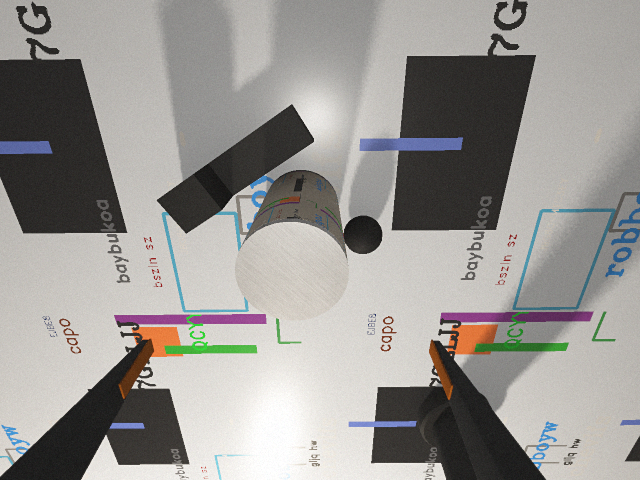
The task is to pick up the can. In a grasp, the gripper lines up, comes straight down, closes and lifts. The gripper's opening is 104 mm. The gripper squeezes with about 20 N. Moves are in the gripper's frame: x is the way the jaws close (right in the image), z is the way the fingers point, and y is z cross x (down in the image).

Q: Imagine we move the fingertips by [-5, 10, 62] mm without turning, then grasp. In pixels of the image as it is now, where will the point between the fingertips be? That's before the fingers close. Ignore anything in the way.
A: [291, 280]

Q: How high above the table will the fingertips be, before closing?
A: 130 mm

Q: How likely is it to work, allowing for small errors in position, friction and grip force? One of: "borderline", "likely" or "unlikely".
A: unlikely
